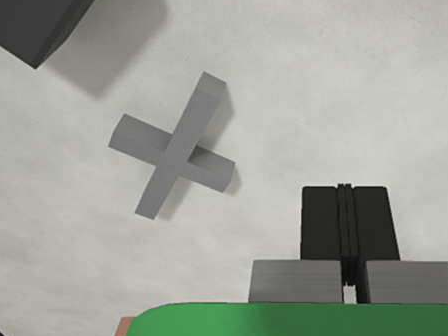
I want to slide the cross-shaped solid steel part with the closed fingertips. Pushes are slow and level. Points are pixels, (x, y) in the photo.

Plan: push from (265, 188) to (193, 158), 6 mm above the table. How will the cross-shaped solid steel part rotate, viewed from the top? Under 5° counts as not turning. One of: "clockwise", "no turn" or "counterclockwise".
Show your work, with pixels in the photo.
In the photo, it goes mostly left.
The center of mass is at (175, 154).
The push's line passes through the center of mass.
Pushing left, through the center of mass, slides it with almost no turn.
Answer: no turn
